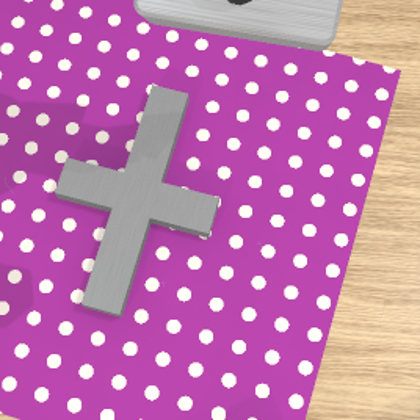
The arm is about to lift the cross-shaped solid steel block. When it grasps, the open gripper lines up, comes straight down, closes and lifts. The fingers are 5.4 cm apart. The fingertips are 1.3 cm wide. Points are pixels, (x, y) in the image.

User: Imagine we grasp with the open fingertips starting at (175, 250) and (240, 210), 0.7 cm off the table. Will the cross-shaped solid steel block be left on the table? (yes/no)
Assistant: yes
